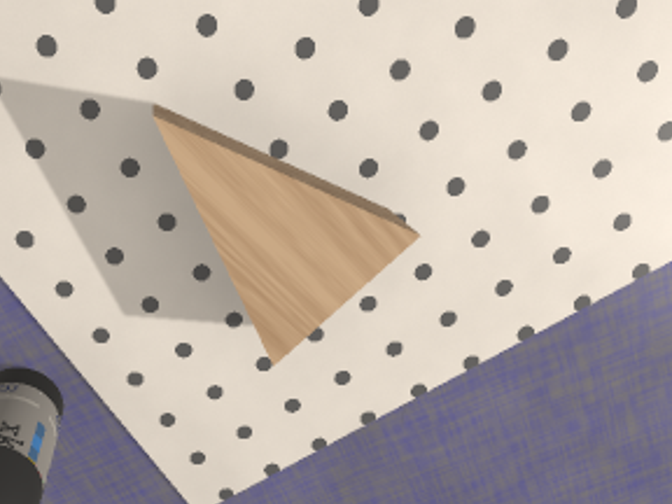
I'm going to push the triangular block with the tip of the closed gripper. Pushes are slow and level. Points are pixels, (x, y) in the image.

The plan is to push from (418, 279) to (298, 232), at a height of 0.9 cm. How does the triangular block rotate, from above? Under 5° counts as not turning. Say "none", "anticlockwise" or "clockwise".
none
